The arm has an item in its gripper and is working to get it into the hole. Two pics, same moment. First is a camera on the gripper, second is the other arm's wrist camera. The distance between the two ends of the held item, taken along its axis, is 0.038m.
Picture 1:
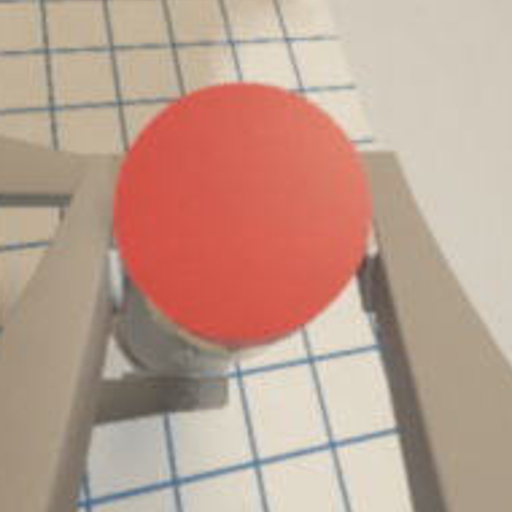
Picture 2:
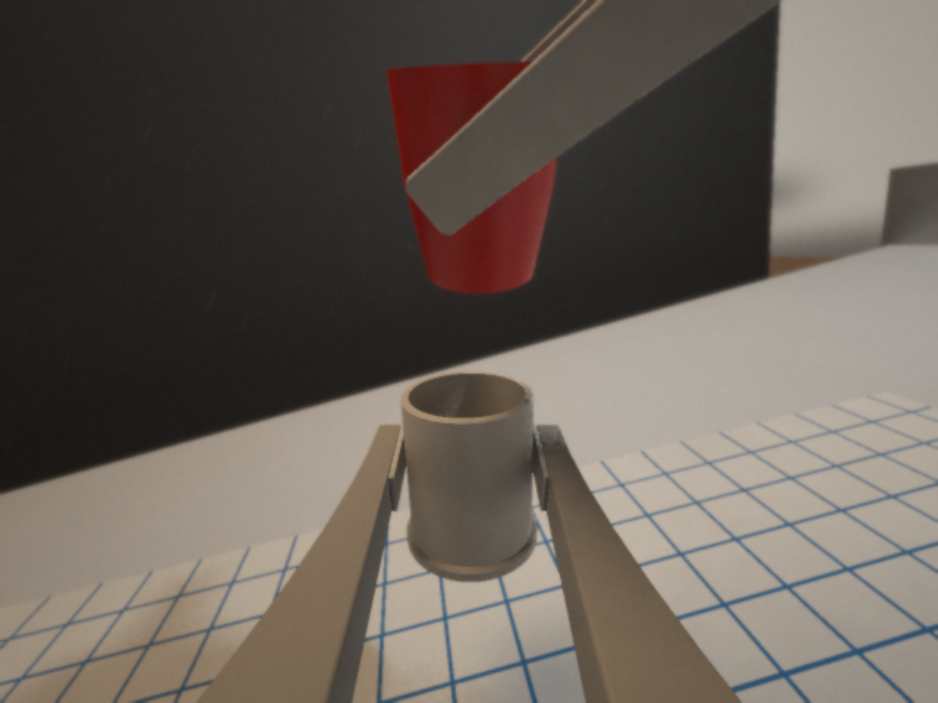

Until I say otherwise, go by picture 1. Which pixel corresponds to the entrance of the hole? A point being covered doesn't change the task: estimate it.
(224, 271)
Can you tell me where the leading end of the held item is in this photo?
(242, 262)
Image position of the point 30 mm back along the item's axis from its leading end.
(242, 217)
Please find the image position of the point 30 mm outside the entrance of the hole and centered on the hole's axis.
(268, 238)
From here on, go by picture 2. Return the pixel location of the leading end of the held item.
(480, 271)
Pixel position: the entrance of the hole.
(466, 392)
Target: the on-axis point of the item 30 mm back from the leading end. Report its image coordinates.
(477, 120)
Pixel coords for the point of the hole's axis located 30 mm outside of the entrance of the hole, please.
(462, 275)
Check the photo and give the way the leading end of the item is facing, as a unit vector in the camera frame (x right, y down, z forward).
[0.03, 0.84, 0.54]
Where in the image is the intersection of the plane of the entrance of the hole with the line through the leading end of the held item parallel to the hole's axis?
(484, 400)
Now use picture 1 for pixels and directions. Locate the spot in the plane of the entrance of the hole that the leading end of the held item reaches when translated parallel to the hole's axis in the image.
(200, 293)
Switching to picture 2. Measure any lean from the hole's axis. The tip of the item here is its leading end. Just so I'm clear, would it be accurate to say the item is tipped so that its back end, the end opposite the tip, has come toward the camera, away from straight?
Yes
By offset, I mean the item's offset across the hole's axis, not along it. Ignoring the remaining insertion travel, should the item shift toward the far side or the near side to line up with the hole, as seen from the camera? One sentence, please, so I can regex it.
It should shift toward the far side.
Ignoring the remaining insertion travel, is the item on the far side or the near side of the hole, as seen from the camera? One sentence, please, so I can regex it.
It is on the near side.
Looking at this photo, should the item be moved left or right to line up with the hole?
It should be moved left.
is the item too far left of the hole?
no
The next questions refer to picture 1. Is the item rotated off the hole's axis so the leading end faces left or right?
Right
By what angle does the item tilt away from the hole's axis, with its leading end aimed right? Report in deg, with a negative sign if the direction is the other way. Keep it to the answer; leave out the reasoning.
+16
